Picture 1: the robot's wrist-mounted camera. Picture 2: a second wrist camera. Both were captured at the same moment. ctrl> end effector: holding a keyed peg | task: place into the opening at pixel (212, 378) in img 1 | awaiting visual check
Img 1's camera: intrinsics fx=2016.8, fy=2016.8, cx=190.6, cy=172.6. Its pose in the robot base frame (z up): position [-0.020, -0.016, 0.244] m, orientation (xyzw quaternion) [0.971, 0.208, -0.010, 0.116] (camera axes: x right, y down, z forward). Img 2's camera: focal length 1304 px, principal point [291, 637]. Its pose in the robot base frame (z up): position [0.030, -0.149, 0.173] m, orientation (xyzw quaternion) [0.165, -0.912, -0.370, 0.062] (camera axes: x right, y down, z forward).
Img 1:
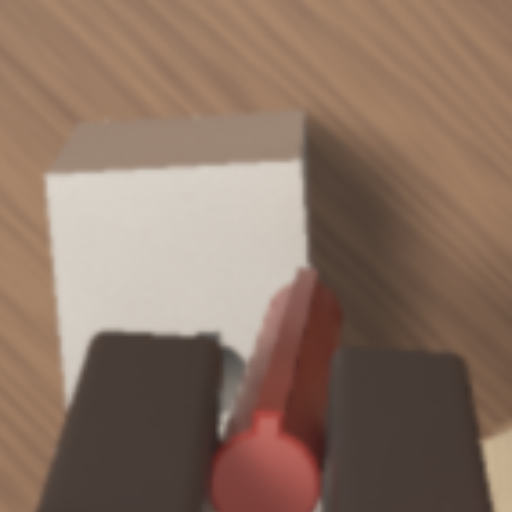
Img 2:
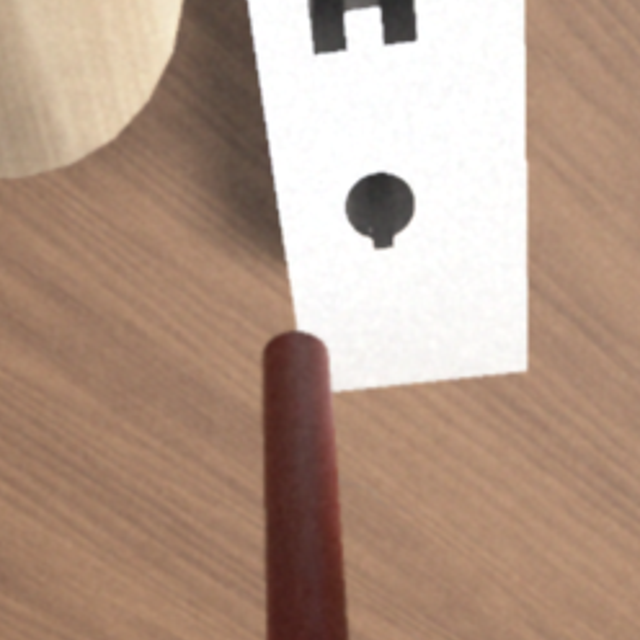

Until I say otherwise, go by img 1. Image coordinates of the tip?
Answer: [304, 316]
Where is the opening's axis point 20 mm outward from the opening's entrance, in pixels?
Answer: [200, 441]
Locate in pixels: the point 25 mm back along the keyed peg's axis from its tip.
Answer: [293, 361]
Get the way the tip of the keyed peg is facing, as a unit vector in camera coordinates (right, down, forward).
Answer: [0.09, -0.09, 0.99]
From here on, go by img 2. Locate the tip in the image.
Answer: [295, 355]
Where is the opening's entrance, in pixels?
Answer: [380, 206]
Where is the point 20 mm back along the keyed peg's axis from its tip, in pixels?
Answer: [300, 478]
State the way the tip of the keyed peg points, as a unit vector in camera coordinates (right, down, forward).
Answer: [-0.03, -0.78, 0.63]
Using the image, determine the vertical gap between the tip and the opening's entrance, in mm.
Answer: 13.0
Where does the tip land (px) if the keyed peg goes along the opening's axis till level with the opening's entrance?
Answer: [296, 298]
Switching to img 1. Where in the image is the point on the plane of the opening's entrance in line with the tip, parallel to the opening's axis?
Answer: [306, 282]
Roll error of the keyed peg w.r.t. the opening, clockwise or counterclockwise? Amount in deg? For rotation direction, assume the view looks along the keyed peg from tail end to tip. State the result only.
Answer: 7.1 degrees clockwise
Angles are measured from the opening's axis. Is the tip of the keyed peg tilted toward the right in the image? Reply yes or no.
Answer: yes
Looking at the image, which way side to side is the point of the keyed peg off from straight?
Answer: Right
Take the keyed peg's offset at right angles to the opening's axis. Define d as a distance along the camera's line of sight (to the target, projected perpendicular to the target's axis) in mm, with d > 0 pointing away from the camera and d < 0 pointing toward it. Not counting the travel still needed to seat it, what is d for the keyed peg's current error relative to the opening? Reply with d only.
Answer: -12.4
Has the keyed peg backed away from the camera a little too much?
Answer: No
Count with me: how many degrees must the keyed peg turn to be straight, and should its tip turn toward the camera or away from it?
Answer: 7.2 degrees, toward the camera.
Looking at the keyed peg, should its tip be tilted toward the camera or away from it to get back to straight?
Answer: toward
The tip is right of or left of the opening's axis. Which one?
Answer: Right
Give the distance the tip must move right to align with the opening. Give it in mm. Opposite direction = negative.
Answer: -9.1
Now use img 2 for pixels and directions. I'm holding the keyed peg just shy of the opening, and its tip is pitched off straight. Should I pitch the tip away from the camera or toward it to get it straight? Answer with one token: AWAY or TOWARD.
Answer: AWAY
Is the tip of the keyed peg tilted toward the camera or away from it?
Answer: toward
